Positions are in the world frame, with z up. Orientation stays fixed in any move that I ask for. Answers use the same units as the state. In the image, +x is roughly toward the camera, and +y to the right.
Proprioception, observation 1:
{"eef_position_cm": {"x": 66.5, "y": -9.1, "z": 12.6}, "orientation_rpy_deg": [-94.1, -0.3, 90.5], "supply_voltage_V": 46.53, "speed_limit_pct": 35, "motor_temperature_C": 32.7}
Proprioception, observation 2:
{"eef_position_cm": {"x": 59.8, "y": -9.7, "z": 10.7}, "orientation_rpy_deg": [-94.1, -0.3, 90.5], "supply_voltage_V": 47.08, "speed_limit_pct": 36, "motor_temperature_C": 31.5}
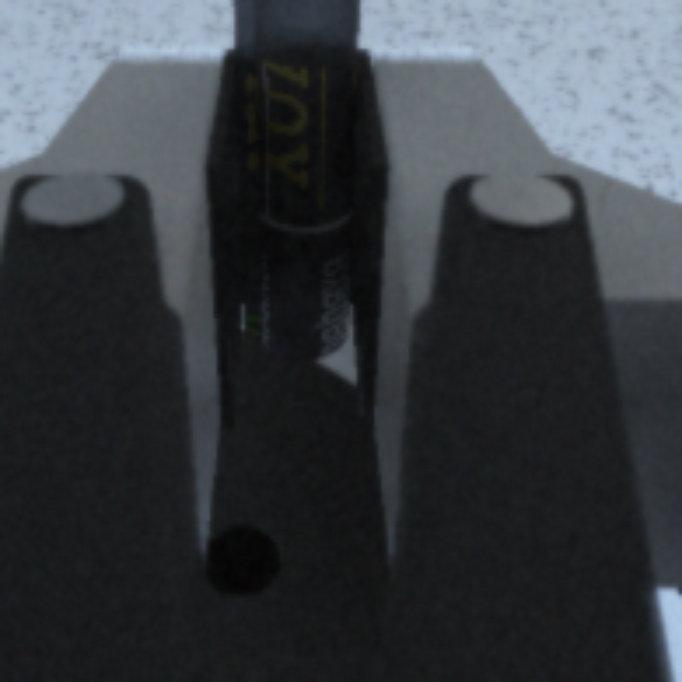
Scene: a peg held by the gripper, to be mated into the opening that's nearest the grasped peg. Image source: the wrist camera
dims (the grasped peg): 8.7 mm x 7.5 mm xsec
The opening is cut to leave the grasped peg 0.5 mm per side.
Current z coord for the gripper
10.7 cm

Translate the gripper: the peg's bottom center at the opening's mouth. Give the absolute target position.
{"x": 59.6, "y": -10.4, "z": 7.1}

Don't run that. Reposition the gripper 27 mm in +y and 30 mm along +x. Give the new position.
{"x": 62.8, "y": -7.0, "z": 10.7}
